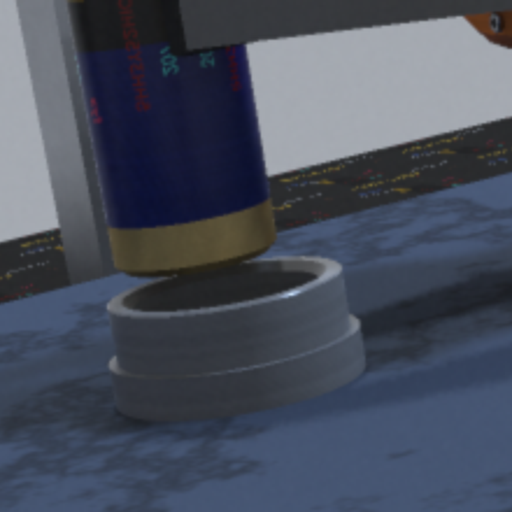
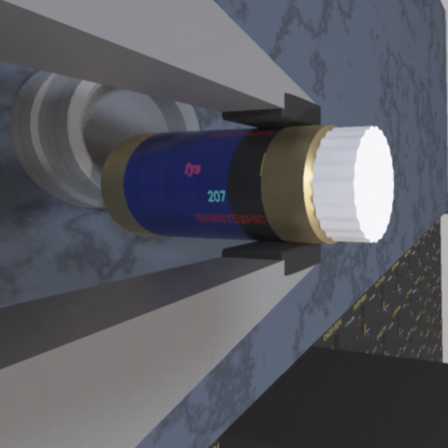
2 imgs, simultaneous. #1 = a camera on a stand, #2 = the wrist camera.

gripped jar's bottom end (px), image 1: (197, 259)
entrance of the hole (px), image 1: (223, 284)
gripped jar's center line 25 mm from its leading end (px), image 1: (178, 148)
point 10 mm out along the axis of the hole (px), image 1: (216, 239)
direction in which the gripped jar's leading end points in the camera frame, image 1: [0.17, 0.94, 0.31]
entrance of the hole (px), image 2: (146, 133)
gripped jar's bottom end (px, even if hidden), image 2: (149, 184)
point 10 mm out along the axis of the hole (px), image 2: (168, 132)
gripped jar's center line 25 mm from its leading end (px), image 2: (205, 184)
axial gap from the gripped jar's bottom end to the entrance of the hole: 0.33 cm
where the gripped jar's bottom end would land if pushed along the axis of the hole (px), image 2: (142, 184)
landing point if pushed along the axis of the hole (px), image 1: (199, 273)
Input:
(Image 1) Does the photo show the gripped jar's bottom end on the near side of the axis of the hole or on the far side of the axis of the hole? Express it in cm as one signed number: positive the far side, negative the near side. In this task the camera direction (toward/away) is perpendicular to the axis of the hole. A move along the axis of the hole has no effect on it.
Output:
1.82
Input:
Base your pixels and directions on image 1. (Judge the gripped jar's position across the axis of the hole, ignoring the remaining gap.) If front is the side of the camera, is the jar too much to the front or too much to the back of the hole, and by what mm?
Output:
Too much to the back, 18.2 mm.
